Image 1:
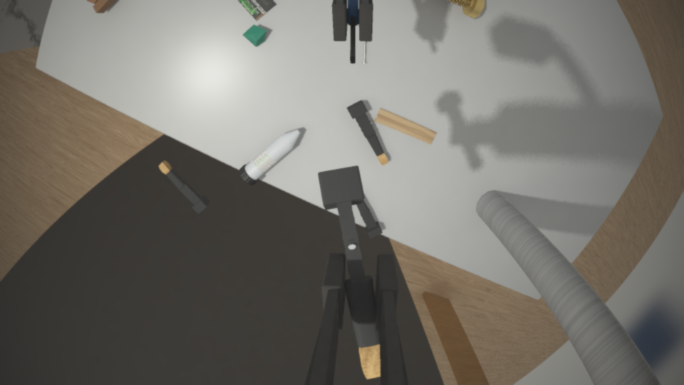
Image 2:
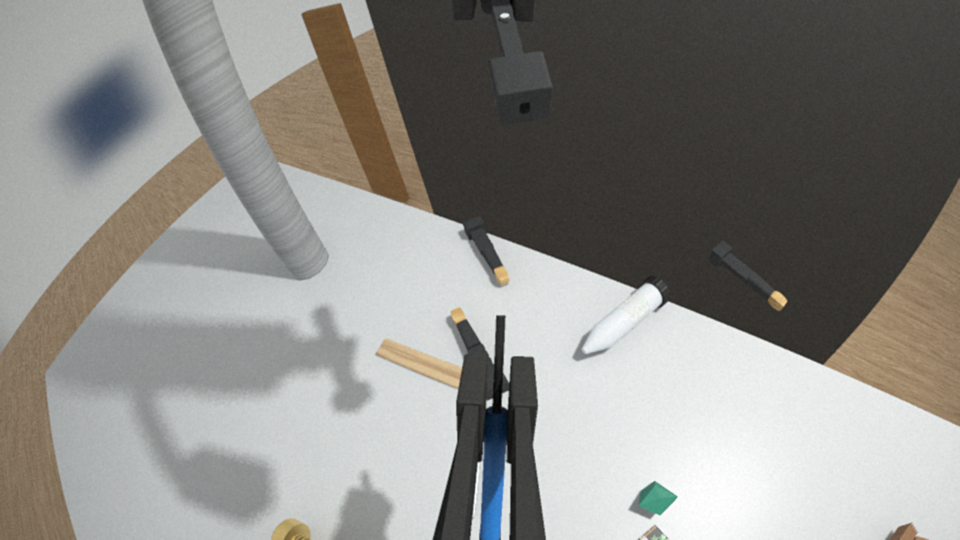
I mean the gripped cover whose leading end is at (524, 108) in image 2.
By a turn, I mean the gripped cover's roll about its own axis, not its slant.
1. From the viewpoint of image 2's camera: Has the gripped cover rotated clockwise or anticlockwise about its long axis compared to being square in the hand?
anticlockwise

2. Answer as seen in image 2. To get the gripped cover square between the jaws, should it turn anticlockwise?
no
